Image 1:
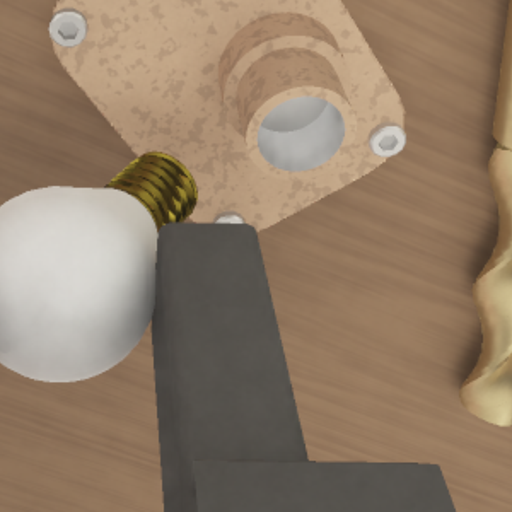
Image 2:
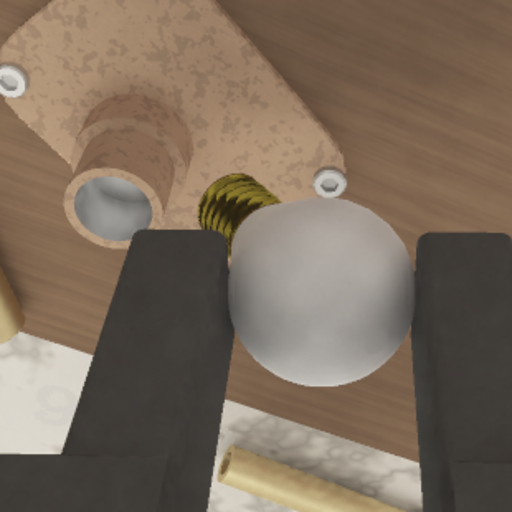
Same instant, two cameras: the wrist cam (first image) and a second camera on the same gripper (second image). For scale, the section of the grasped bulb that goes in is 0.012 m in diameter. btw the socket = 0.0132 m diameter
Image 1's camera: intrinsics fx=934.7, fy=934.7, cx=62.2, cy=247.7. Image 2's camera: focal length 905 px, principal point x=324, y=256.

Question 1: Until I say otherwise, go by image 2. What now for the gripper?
Tilt the grasped bulb's rear end 31° left and 16° away from the camera, pivoting on its leading end. Move the grasped bulb 17.8 mm left and 11.7 mm away from the camera. Then guide it straight in.
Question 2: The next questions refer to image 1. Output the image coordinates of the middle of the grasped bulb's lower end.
x=165, y=184
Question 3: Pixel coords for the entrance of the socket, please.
x=300, y=135
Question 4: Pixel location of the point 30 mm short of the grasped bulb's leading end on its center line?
x=47, y=295
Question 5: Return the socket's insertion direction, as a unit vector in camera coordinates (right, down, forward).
[0.03, -0.61, 0.79]
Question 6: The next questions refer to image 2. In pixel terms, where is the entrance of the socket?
x=113, y=209
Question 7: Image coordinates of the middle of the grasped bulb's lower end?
x=229, y=205
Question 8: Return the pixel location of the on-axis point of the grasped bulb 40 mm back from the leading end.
x=375, y=341
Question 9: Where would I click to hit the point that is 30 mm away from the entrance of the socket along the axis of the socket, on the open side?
x=68, y=330
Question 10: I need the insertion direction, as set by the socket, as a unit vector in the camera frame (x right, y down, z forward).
[0.03, -0.61, 0.79]
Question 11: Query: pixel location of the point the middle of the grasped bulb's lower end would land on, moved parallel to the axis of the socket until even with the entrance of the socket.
x=233, y=184
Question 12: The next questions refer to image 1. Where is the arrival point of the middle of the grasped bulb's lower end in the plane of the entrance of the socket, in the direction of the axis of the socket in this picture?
x=163, y=162
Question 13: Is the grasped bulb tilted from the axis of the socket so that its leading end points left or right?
right
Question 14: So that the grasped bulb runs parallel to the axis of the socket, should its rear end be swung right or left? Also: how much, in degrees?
right, 34°
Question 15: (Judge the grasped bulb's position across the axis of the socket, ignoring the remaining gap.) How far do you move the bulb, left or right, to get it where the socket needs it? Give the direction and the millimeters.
21.3 mm right
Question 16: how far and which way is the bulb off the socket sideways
21.3 mm left
